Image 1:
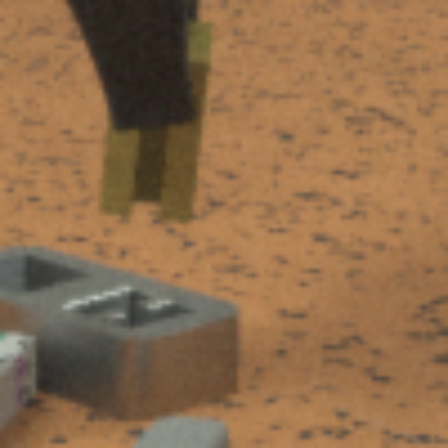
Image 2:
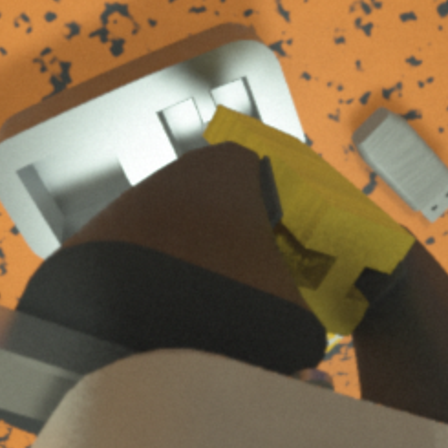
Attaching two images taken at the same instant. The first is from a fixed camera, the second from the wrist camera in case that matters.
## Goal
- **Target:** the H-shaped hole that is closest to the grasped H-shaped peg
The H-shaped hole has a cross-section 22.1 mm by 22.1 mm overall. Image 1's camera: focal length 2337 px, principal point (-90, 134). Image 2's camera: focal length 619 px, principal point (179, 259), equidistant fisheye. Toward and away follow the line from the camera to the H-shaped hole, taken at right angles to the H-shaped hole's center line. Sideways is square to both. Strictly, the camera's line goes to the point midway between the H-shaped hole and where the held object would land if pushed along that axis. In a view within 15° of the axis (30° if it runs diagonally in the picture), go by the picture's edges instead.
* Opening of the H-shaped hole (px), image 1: (130, 307)
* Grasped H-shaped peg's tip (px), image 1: (148, 197)
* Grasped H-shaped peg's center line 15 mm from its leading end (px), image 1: (154, 138)
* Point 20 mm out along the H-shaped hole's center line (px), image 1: (131, 223)
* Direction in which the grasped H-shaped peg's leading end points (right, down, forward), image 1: [-0.04, 0.89, 0.46]
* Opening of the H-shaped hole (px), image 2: (217, 134)
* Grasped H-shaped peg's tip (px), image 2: (236, 164)
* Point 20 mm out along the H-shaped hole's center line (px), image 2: (231, 170)
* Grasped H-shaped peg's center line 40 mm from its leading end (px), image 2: (340, 277)
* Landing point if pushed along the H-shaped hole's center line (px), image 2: (217, 118)
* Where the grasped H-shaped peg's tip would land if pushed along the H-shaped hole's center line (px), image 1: (147, 305)
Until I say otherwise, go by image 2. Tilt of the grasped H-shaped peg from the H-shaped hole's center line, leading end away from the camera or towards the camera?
Towards
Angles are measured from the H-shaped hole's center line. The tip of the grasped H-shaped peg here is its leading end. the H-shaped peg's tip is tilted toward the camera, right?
yes
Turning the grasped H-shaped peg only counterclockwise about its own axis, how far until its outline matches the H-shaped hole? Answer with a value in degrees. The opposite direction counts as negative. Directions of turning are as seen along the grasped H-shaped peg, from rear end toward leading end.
-40
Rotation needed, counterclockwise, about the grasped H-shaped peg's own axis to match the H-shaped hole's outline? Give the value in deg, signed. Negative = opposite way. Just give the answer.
-40
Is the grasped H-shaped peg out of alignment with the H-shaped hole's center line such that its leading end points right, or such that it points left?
Left
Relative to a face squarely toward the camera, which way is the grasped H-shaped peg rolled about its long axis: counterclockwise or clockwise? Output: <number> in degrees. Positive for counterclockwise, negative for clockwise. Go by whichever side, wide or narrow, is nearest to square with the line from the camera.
+22
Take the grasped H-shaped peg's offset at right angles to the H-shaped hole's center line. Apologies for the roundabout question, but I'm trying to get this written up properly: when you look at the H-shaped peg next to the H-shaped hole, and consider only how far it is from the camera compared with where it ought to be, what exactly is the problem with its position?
It's too close to the camera
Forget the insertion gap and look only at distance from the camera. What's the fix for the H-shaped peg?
Move it away from the camera.
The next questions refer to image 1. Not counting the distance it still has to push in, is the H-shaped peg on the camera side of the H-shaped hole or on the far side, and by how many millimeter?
On the far side, 1.8 mm.
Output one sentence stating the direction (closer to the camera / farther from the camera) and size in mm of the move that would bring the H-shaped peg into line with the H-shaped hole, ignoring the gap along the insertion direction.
Move it 1.8 mm closer to the camera.
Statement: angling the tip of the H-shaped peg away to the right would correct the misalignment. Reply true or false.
true
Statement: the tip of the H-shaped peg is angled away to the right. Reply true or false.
false
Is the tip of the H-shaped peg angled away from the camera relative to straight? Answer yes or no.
yes
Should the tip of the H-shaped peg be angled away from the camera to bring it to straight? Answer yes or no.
no
